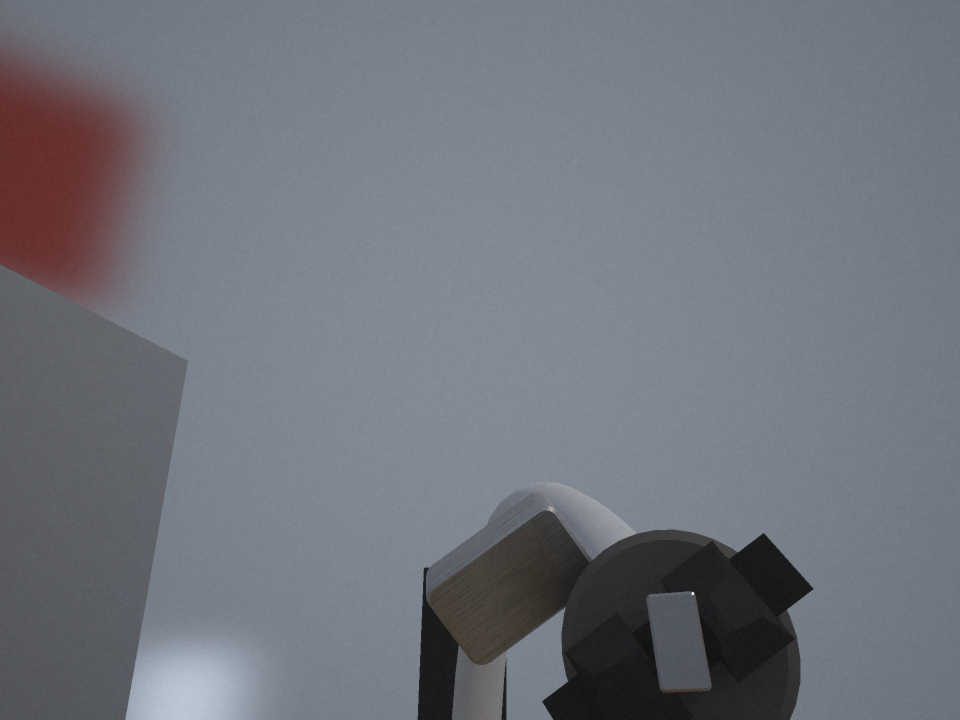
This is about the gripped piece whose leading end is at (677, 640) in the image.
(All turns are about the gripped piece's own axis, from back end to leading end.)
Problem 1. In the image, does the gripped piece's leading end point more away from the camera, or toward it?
Toward
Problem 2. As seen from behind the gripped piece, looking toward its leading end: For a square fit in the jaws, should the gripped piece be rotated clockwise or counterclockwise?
Clockwise
